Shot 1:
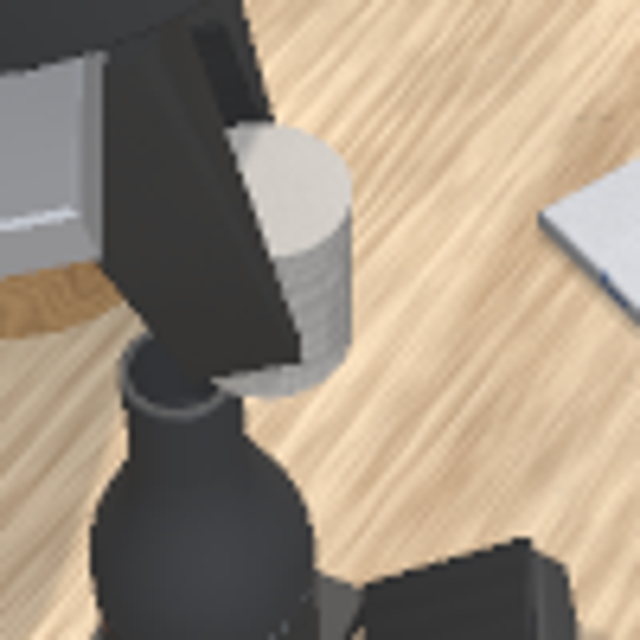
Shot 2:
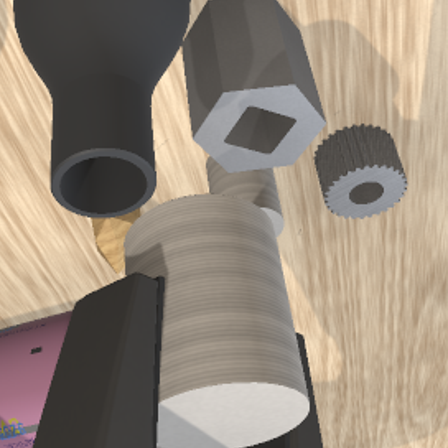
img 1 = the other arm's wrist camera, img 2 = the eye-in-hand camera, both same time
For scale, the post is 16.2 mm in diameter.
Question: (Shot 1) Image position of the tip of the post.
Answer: [179, 368]

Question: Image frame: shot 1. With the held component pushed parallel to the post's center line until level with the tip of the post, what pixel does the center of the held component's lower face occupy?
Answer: [273, 404]

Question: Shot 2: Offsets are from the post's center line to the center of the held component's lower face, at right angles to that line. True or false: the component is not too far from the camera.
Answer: True

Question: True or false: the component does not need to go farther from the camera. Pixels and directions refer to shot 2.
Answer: False

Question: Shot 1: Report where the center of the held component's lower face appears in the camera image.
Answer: [269, 333]

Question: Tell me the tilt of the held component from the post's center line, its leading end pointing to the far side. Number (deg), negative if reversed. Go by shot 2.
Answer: 0

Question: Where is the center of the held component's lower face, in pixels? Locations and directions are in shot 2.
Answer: [199, 241]

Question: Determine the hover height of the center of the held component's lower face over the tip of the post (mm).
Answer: 14.9

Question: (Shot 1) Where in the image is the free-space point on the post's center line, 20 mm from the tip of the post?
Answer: [166, 269]

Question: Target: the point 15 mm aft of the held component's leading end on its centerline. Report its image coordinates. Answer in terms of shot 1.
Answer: [265, 254]

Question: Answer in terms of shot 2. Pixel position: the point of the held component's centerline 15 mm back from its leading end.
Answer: [212, 338]

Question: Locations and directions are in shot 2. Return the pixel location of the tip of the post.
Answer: [103, 186]

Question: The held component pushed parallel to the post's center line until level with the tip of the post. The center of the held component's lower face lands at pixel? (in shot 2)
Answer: [189, 158]

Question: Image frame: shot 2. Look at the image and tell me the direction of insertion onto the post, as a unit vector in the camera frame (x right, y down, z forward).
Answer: [-0.17, -0.83, 0.53]
